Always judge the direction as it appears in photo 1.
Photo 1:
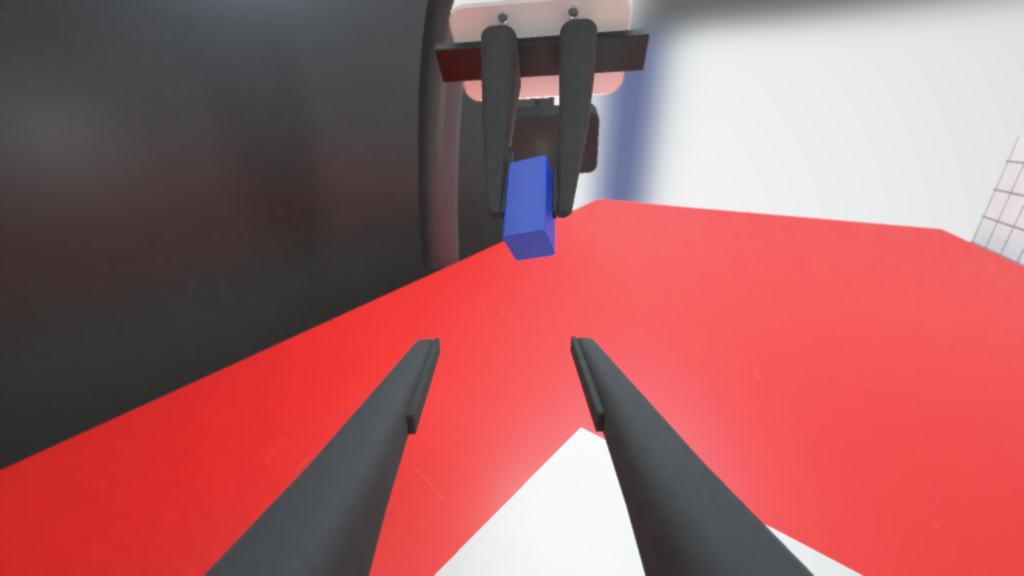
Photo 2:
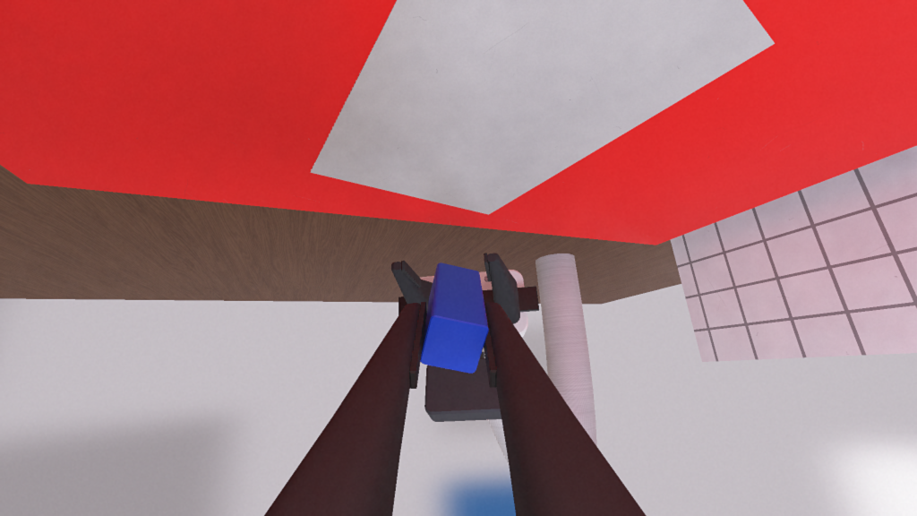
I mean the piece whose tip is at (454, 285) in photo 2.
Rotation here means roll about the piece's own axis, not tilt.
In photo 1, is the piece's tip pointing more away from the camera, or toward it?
toward
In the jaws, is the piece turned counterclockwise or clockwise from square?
counterclockwise
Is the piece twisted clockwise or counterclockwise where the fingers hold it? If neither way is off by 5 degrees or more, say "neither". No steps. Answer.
counterclockwise
